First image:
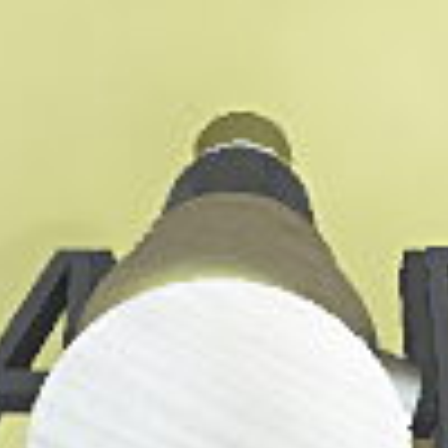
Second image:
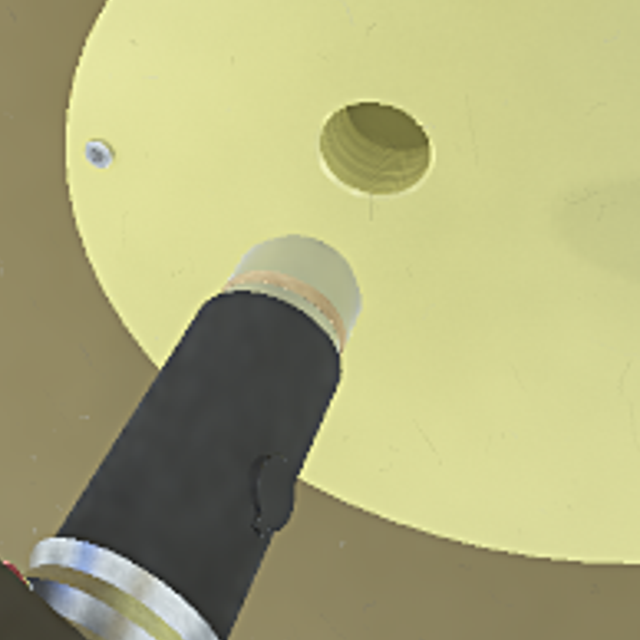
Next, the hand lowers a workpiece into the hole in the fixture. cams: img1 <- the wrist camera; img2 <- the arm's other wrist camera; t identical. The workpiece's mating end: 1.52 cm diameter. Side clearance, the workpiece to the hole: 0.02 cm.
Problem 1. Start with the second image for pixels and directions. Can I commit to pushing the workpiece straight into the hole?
Yes. It's lined up and straight, so slide it straight in.

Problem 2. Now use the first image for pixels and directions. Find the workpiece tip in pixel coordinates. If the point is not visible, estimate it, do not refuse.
(240, 197)

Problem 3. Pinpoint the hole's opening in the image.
(241, 162)

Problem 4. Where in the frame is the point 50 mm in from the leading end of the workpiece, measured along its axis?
(231, 307)

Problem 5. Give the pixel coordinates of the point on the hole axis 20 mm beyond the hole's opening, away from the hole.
(240, 185)

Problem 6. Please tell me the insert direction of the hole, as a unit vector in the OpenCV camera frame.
[0.01, -0.11, 0.99]

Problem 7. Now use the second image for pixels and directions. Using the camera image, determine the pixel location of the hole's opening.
(372, 152)

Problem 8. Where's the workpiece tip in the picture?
(305, 275)

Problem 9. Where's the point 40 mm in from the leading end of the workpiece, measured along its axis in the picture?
(166, 535)

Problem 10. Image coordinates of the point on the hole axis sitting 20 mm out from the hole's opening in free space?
(330, 230)

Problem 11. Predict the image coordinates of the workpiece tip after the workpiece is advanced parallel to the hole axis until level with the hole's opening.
(371, 152)

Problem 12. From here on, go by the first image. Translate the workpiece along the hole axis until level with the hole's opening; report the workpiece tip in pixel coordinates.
(241, 160)

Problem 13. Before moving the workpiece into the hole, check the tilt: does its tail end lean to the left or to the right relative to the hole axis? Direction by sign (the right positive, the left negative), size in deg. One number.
0

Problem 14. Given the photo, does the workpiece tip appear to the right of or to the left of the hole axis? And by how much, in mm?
0.0 mm
